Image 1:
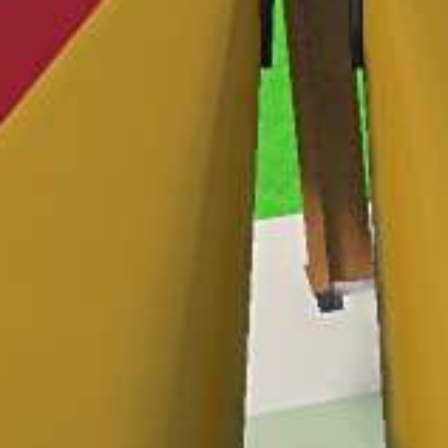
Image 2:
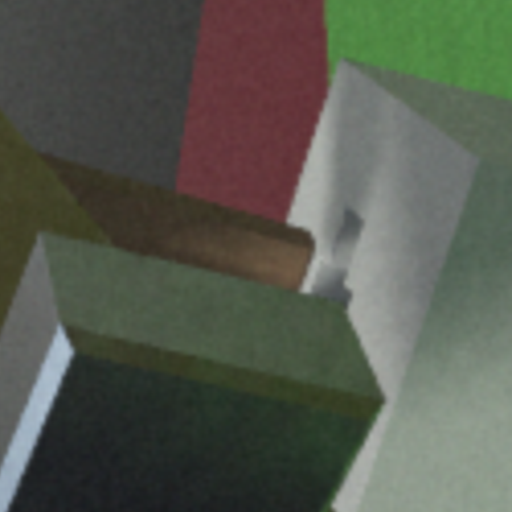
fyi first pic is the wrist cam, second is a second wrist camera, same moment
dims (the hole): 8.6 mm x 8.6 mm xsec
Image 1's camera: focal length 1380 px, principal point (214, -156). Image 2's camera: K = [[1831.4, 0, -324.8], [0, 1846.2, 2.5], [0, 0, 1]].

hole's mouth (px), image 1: (346, 281)
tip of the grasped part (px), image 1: (343, 277)
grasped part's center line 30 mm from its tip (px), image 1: (321, 42)
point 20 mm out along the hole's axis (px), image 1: (345, 149)
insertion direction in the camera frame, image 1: [0.05, 0.91, 0.41]
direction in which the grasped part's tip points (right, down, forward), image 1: [0.10, 0.98, 0.20]
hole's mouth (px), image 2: (338, 263)
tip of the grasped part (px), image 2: (302, 280)
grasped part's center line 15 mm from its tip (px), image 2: (118, 226)
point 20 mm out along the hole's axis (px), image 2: (104, 204)
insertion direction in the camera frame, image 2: [0.97, 0.24, 0.01]
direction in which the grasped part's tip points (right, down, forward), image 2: [0.94, 0.27, -0.21]
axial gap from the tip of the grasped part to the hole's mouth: 0.4 cm
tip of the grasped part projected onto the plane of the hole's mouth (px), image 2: (345, 291)
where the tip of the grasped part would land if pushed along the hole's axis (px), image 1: (343, 300)

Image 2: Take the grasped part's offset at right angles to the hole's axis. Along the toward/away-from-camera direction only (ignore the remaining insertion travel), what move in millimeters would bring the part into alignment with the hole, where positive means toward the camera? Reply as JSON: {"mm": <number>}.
{"mm": -3}

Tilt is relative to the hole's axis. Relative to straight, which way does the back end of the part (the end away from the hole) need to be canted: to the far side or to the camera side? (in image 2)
Camera side

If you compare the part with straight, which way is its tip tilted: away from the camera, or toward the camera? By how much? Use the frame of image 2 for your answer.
Toward the camera, 13 degrees

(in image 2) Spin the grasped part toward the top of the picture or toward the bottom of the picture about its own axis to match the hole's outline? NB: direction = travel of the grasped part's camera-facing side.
up

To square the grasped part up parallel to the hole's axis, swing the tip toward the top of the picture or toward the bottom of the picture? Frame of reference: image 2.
up

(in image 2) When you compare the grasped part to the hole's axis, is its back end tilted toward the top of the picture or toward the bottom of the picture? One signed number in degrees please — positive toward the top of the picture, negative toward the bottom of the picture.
3

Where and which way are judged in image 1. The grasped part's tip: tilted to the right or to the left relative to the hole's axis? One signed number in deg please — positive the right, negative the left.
4

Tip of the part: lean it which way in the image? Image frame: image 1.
Left

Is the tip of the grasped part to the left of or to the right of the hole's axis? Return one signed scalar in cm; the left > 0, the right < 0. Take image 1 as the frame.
0.0
